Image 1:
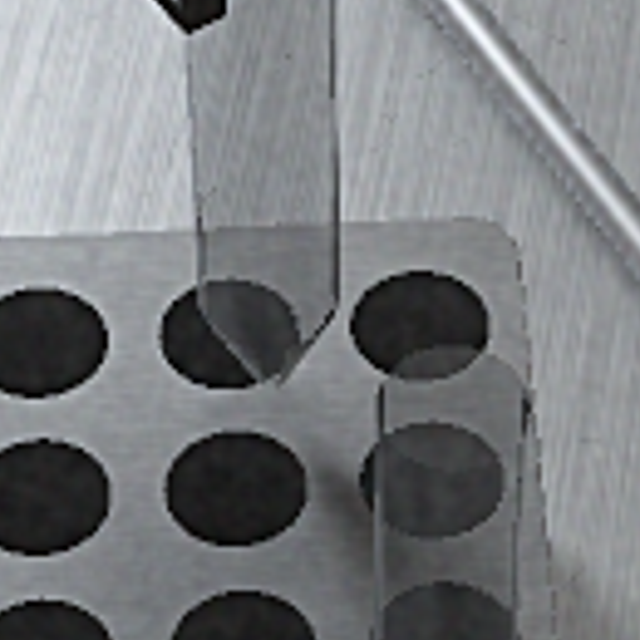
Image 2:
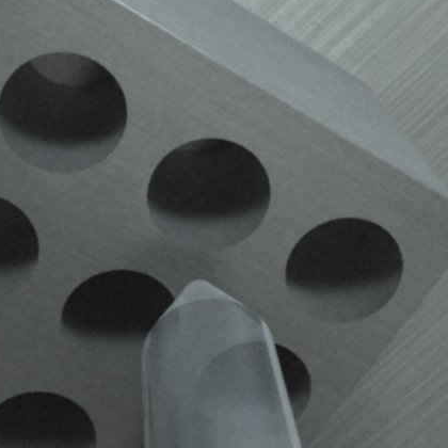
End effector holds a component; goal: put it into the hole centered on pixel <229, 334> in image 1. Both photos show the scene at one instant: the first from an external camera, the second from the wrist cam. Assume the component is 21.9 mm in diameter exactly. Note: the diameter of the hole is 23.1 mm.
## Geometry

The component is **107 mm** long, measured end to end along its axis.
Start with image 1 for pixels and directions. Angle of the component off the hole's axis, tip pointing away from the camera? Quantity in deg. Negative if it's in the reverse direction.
0
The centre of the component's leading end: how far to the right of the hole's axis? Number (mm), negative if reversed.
6.6
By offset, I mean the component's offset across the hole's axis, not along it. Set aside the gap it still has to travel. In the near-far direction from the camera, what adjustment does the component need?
Move it farther from the camera.
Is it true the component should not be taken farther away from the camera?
No
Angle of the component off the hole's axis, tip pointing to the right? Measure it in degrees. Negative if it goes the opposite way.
0
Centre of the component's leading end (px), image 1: (271, 373)
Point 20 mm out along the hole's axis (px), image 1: (225, 254)
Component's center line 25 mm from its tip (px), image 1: (268, 272)
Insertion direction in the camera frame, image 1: [0.01, 0.52, 0.86]
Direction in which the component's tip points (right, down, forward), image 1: [0.01, 0.52, 0.86]
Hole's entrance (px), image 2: (209, 195)
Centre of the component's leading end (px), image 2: (199, 293)
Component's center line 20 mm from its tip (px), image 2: (208, 358)
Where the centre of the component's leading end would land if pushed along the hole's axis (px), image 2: (195, 271)
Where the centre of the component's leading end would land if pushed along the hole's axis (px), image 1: (272, 403)
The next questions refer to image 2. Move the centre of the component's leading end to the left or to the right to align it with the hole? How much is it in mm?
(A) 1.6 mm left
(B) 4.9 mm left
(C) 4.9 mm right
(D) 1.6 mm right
C
